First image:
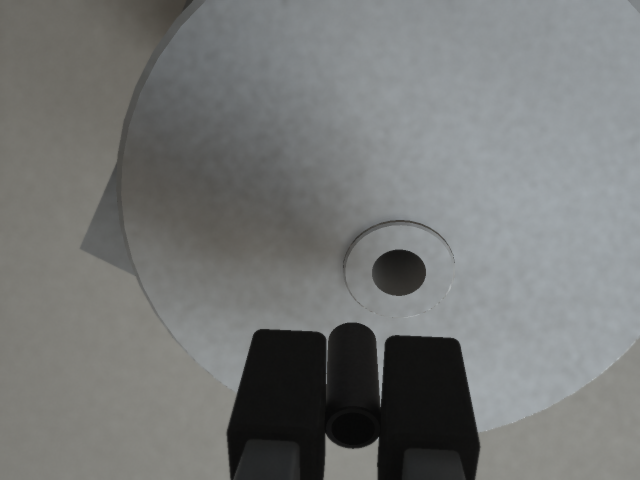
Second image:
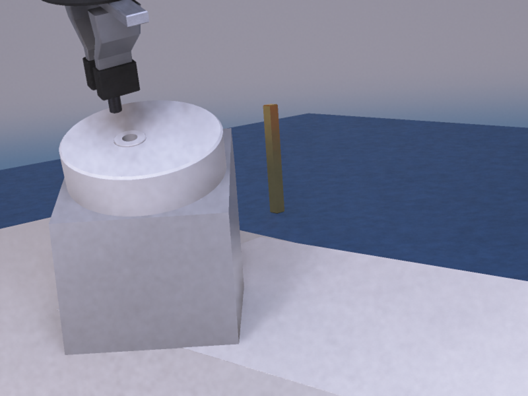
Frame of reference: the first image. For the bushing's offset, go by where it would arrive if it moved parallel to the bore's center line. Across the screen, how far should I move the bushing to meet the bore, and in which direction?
7.6 mm to the right
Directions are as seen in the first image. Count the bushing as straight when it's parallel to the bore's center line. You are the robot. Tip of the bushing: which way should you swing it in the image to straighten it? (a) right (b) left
a
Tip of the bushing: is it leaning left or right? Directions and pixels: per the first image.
Left.
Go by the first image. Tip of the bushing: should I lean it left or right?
Right.
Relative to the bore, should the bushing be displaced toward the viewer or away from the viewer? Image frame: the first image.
Toward the viewer
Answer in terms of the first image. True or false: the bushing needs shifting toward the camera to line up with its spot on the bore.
True
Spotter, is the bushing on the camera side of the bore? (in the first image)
No
